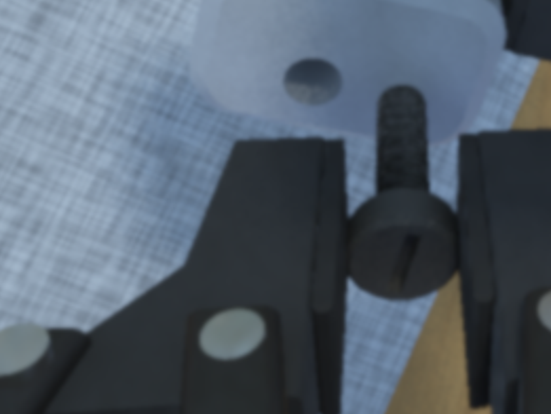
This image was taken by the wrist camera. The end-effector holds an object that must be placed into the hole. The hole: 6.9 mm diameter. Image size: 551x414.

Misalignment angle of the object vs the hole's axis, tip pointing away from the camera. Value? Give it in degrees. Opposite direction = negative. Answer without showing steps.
0.0
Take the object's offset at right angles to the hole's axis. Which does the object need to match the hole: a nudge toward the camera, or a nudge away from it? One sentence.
It needs a nudge toward the camera.
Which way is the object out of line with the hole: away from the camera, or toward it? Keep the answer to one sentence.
It is out of line away from the camera.
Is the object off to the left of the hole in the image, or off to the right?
It's off to the right.
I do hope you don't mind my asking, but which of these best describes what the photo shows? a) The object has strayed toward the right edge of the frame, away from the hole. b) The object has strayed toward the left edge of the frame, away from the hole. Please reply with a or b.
a
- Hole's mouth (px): (313, 82)
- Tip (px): (401, 103)
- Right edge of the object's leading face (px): (425, 103)
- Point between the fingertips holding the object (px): (402, 188)
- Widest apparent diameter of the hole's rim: 60 px
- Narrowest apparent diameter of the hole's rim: 47 px
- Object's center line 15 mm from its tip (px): (402, 186)
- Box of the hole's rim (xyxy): [283, 58, 342, 105]
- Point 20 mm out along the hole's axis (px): (299, 197)
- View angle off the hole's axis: 35.3°
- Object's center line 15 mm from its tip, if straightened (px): (402, 186)
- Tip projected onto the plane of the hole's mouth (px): (401, 98)
